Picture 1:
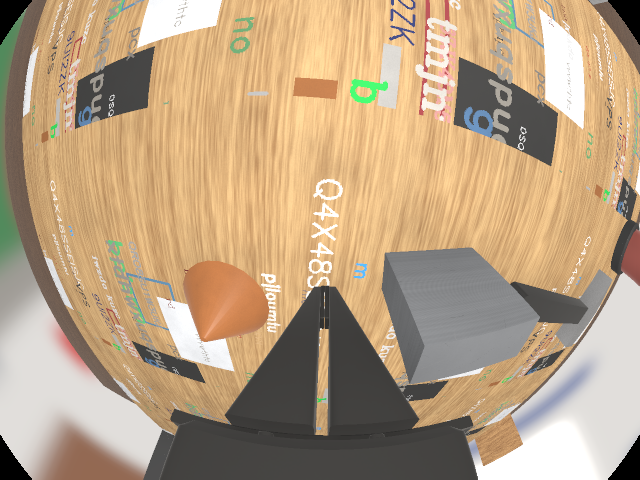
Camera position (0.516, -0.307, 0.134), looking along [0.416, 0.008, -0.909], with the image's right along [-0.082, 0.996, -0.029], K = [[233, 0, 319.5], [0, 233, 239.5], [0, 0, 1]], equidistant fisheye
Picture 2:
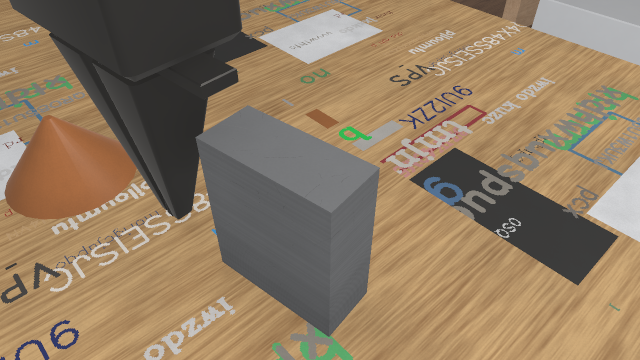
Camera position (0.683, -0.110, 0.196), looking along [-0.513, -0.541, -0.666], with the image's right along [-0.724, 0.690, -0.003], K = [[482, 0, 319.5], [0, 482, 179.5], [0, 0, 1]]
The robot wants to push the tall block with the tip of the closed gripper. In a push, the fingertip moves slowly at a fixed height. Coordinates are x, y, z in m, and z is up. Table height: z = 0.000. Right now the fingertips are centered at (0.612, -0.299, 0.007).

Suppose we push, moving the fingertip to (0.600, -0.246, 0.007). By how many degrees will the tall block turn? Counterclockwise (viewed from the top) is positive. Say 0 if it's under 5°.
0

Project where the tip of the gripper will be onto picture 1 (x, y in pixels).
(403, 281)

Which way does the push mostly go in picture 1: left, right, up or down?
right
